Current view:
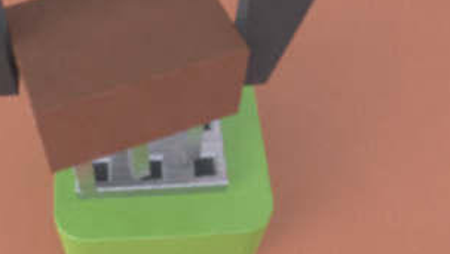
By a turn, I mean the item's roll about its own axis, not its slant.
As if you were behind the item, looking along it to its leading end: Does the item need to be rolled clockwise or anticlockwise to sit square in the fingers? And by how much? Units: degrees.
Clockwise, 17°

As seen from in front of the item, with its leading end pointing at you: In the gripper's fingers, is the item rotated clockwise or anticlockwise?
Clockwise

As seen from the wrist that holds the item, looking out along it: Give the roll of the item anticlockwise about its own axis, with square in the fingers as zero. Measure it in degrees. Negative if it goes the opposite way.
17

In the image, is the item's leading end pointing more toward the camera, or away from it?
Away

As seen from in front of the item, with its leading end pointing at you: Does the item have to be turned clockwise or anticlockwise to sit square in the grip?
Anticlockwise
